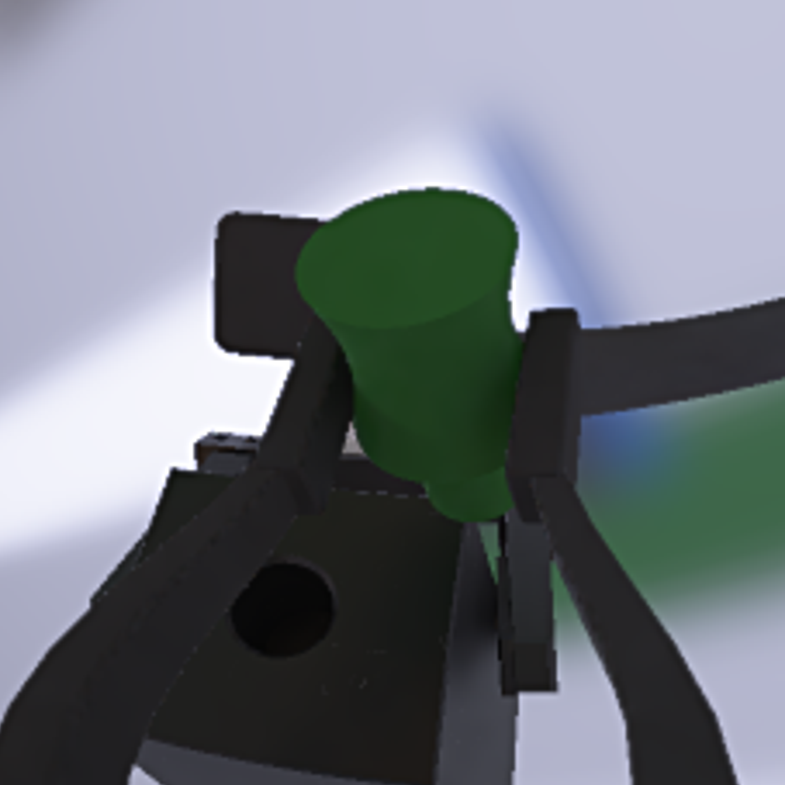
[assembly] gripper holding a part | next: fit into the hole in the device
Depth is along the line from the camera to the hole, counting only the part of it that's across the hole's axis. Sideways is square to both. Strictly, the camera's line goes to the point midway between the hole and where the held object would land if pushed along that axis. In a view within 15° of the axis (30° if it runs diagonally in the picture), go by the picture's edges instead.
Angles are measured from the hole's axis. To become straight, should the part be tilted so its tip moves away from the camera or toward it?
It should be tilted so its tip moves away from the camera.

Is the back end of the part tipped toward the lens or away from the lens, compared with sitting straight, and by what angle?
Away from the lens, 6°

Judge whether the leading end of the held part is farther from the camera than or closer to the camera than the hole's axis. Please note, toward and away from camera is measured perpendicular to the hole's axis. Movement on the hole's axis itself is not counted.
farther

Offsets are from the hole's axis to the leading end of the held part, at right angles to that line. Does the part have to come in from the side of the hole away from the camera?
Yes
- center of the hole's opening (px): [279, 605]
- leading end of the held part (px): [477, 485]
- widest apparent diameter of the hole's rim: 105 px
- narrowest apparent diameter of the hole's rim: 92 px
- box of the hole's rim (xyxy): [228, 559, 332, 653]
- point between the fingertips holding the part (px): [447, 336]
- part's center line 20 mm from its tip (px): [446, 390]

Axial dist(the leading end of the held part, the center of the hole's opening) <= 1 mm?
no
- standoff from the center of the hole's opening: 9 mm
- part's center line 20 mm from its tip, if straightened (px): [455, 399]
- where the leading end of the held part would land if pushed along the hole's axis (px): [486, 518]
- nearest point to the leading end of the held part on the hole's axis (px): [260, 574]
